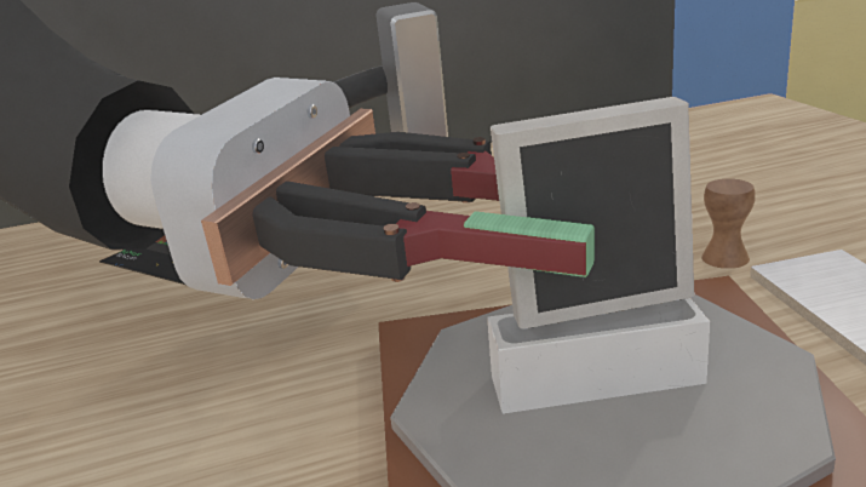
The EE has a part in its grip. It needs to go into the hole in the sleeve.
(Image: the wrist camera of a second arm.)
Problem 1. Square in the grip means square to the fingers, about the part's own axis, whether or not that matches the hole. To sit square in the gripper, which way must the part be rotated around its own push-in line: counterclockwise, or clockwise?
It must be rotated clockwise, by 32 degrees.
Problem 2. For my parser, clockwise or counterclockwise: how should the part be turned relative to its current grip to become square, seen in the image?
clockwise
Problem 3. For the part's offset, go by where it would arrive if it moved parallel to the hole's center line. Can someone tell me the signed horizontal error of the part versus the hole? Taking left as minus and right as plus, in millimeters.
+2.6 mm
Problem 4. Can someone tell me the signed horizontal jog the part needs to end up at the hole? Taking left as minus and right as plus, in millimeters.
-2.6 mm
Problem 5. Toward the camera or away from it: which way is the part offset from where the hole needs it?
Away
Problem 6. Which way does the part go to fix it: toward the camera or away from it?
Toward the camera, 5.2 mm.
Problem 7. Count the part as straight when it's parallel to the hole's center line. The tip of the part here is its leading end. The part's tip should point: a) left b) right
a
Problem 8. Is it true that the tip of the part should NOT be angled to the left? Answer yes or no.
no
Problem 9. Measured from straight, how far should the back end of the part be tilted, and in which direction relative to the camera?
3°, toward the camera
